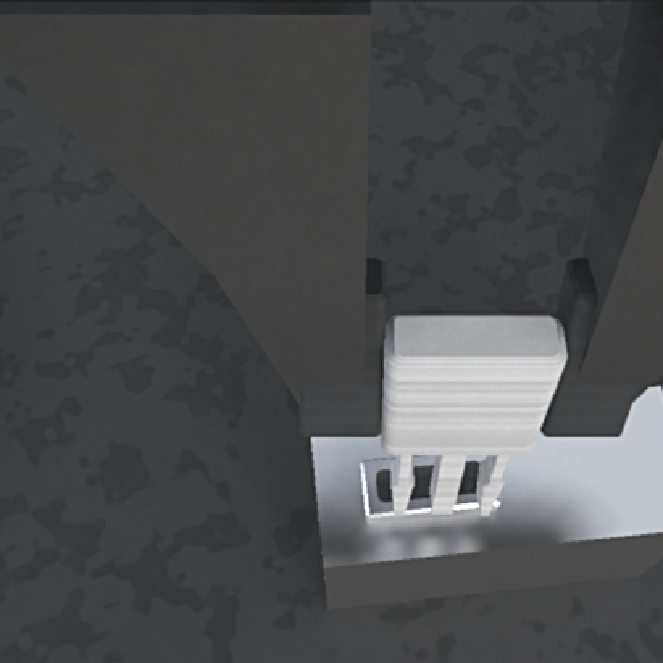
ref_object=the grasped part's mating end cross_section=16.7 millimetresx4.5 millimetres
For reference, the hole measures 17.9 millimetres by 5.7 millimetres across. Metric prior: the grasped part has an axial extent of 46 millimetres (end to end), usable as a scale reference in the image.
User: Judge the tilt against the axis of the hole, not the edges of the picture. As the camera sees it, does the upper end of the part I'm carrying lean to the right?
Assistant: No
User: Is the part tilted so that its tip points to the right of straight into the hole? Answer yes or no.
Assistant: yes
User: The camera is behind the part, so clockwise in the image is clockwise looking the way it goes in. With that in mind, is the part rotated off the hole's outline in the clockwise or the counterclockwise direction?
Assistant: It's rotated off in the clockwise direction.
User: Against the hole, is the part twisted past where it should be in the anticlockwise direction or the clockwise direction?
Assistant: clockwise
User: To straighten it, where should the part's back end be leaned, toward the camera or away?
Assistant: It should be leaned toward the camera.
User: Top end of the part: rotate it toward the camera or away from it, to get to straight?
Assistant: Toward
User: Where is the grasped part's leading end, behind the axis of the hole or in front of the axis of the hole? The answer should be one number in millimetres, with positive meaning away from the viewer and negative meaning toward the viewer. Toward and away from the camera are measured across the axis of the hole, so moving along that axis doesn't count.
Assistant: -4.2
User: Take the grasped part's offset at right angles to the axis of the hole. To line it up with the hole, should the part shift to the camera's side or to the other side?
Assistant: the other side
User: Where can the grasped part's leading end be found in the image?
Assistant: (440,502)
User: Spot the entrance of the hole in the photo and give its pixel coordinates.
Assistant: (430,481)
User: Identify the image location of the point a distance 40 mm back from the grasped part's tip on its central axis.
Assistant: (470,364)
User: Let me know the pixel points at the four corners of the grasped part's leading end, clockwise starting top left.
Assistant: (393,489), (487,489), (489,515), (393,515)
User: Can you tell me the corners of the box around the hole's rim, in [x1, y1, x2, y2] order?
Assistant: [375, 461, 485, 501]
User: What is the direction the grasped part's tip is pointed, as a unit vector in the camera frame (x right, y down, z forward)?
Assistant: [0.00, 0.52, 0.86]
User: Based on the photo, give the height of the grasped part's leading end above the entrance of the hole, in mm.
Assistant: 3.5 mm
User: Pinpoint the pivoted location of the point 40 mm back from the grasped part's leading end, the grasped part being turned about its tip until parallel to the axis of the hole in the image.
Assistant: (473,396)
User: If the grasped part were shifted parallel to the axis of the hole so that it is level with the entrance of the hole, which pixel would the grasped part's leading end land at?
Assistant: (438,509)
